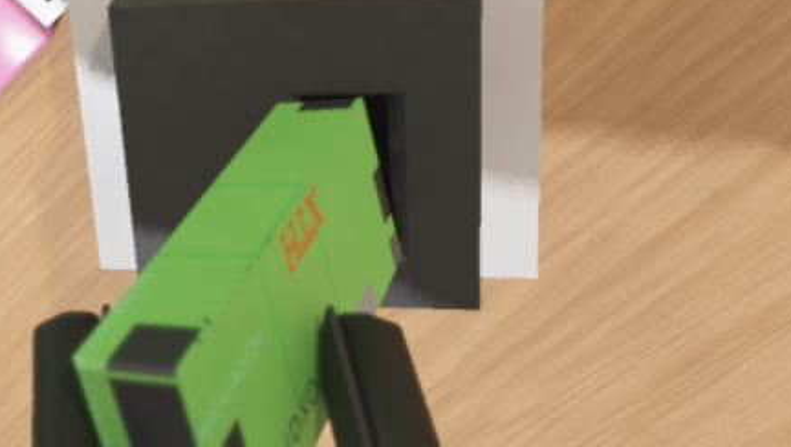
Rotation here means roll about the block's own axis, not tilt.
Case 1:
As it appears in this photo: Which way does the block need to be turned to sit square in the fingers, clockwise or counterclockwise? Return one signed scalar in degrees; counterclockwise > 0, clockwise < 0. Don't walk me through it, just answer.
-21

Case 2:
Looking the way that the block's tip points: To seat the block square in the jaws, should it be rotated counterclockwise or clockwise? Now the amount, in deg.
Clockwise, 21°

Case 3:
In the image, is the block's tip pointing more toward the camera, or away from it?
Away

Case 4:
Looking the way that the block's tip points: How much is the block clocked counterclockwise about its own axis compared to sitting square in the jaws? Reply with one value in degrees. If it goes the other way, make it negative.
21

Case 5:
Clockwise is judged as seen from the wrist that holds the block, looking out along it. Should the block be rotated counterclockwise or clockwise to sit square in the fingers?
Clockwise
